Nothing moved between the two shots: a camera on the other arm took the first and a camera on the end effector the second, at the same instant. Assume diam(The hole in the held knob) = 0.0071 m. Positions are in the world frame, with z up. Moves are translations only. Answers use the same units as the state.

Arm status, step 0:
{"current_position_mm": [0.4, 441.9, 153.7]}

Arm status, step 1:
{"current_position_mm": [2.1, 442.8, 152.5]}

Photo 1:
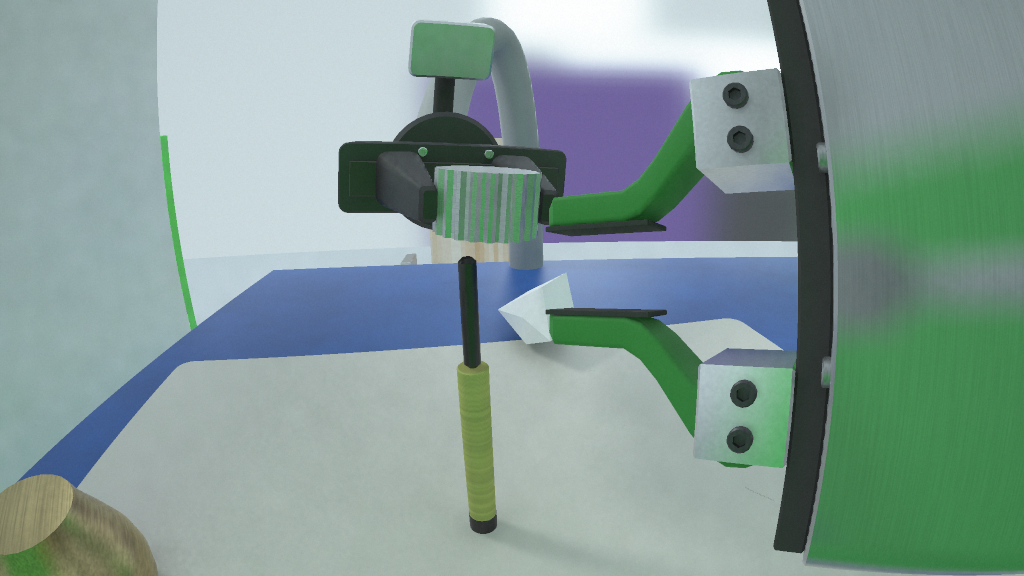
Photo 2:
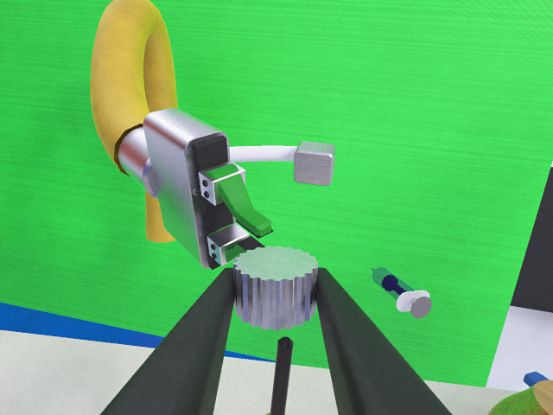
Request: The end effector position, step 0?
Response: [0.4, 441.9, 153.7]
